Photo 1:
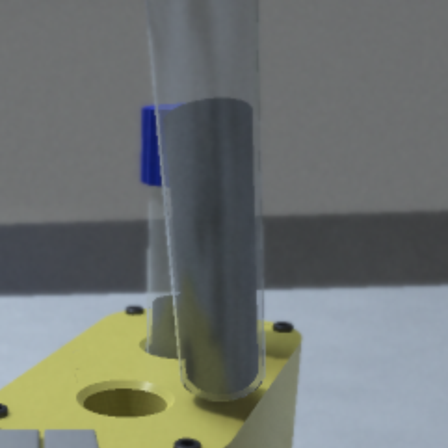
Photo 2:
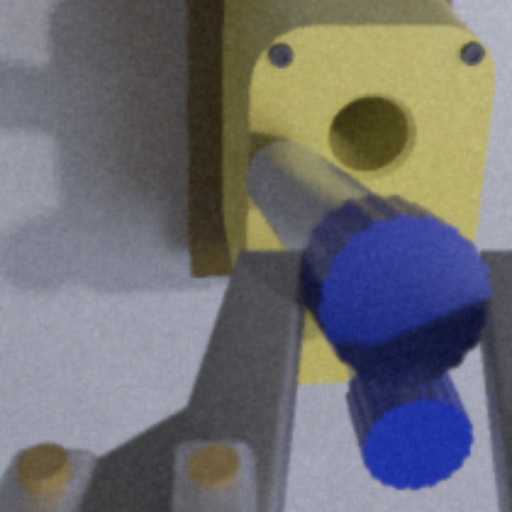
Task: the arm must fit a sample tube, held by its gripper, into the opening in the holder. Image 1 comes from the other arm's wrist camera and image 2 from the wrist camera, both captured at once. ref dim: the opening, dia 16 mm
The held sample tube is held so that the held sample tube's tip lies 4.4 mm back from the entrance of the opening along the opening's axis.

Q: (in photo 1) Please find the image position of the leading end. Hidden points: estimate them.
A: x=222, y=377

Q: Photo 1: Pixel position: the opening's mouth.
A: x=124, y=397

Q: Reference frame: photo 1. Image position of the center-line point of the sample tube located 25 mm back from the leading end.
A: x=215, y=262

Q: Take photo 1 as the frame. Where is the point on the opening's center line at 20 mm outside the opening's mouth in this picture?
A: x=126, y=296

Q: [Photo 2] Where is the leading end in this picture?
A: x=286, y=179

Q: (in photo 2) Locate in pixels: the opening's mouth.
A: x=369, y=137

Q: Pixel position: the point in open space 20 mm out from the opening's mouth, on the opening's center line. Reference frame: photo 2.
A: x=392, y=182

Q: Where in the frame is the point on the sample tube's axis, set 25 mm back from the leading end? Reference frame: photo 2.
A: x=307, y=200

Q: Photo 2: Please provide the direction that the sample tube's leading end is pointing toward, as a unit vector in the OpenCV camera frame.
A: [-0.20, -0.14, 0.97]

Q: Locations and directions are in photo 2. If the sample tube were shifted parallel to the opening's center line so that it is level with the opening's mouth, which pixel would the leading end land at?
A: x=283, y=169

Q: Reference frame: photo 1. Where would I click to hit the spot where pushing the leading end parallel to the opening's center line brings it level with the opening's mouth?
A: x=221, y=399

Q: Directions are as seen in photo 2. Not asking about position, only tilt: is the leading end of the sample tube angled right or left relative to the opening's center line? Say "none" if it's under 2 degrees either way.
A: left

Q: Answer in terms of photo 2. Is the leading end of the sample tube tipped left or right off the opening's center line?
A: left

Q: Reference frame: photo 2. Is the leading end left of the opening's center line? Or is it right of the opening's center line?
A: left

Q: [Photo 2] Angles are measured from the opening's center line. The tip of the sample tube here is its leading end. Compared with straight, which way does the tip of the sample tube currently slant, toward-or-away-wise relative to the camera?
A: Away from the camera

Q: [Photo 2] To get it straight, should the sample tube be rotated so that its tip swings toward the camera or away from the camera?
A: Toward the camera

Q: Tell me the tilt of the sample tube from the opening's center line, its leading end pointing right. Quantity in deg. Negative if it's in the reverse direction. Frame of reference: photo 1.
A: 5.8

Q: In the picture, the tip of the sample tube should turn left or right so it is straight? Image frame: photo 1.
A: left
